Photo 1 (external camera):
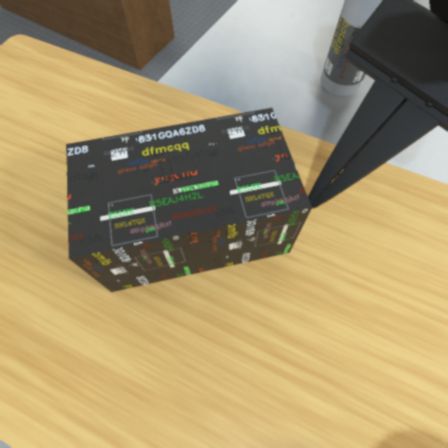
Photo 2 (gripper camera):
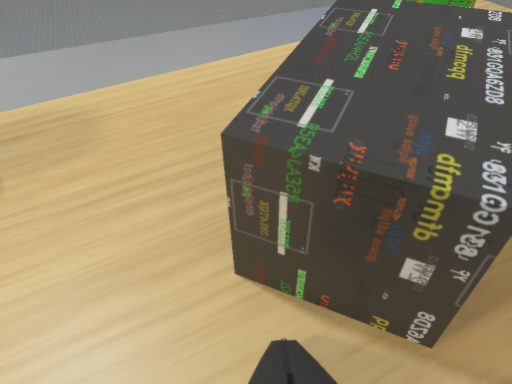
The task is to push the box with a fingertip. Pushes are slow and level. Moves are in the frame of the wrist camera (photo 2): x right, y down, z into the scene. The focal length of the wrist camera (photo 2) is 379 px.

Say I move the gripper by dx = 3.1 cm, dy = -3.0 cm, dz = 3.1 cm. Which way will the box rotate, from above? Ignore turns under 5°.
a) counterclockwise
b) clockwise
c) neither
c
